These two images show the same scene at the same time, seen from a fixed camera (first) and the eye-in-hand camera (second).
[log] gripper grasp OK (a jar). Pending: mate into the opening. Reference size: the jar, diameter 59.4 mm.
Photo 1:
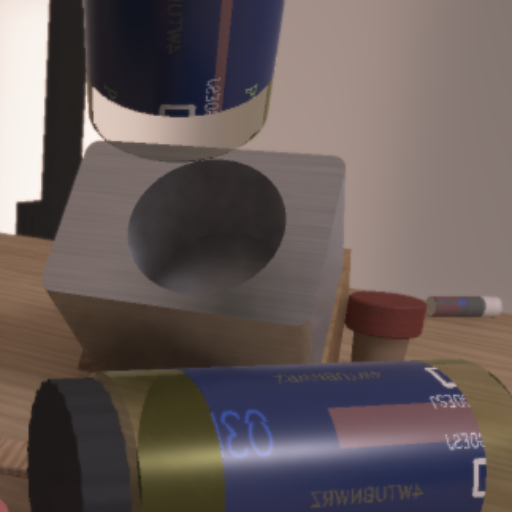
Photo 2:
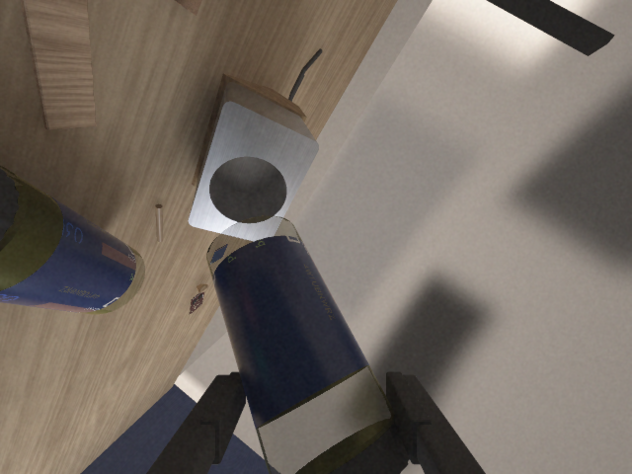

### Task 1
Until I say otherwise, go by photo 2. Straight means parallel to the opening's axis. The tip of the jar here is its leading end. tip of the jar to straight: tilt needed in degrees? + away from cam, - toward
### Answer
+14°
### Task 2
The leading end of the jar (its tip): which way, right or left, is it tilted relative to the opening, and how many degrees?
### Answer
Left, 15°
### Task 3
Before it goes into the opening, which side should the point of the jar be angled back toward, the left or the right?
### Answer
It should be angled back toward the right.
